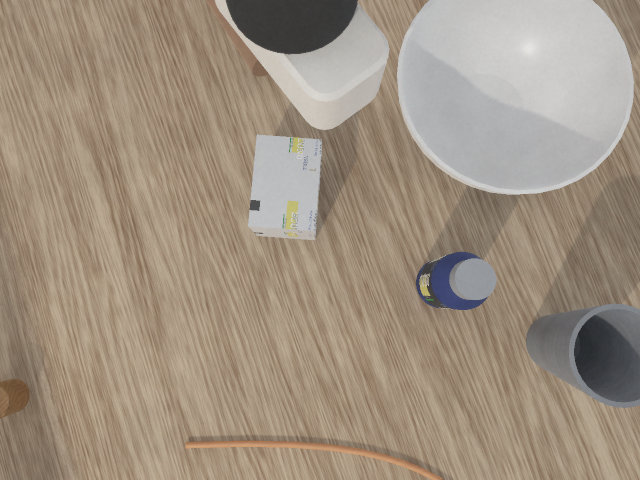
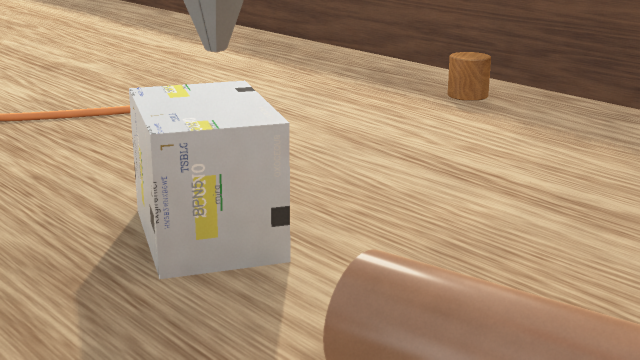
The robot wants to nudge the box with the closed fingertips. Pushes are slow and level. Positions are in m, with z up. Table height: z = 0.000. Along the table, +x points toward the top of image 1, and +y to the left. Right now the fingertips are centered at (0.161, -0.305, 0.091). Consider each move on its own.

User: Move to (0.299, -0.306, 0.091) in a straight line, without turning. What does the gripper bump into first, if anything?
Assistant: Nothing

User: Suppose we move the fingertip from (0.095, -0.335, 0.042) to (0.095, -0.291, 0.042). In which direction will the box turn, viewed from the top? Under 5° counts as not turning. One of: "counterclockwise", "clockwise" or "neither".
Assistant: neither

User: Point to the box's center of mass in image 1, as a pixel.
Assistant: (287, 190)

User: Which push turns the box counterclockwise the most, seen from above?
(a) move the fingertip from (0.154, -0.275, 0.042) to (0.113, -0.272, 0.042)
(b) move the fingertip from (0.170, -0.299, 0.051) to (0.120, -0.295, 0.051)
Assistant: (a)

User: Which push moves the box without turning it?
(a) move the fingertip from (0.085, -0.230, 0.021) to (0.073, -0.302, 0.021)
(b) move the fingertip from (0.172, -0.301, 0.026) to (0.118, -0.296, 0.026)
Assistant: (b)

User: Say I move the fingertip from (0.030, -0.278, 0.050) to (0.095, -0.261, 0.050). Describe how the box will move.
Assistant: It slides, and turns clockwise by about 40° (seen from above).

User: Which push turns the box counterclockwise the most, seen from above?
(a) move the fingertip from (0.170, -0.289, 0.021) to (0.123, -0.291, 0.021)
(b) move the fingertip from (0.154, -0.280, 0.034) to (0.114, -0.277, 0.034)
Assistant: (b)
